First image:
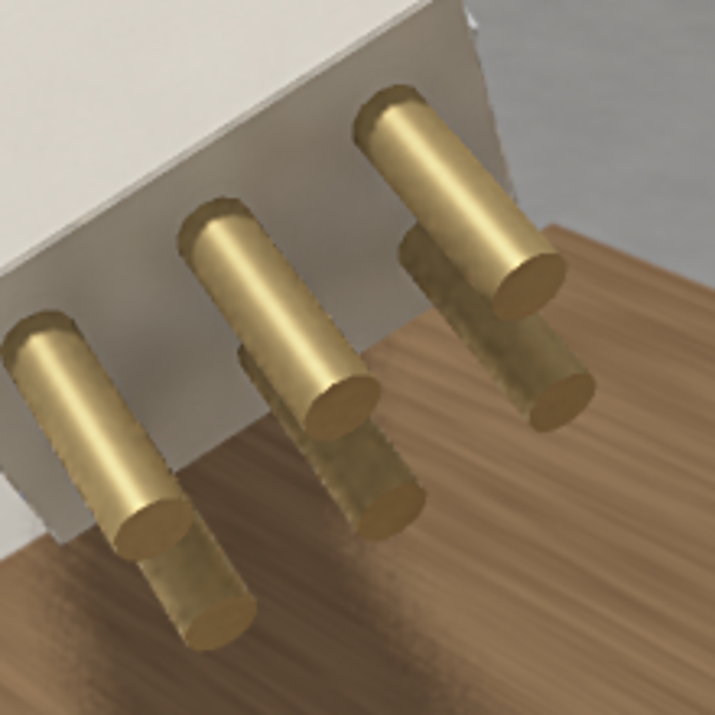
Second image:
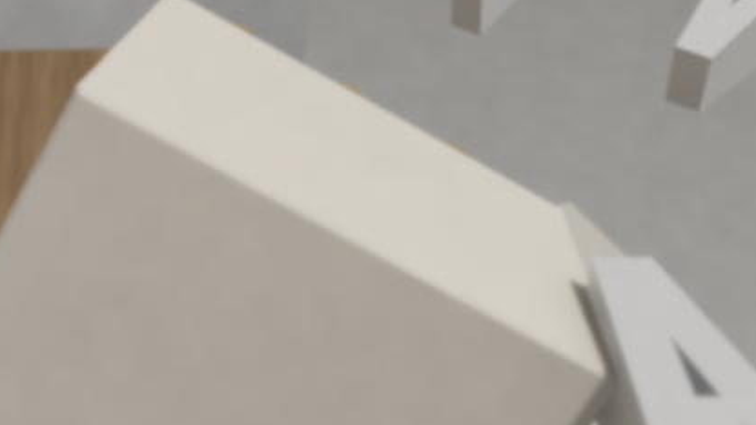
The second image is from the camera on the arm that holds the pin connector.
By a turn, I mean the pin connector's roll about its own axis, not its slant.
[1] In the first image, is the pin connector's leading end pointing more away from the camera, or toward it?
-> Toward
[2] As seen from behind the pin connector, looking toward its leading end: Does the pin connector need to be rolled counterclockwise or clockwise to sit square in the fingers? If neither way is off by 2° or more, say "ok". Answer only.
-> Counterclockwise
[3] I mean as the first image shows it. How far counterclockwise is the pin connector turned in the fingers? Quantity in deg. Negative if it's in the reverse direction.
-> 30.5
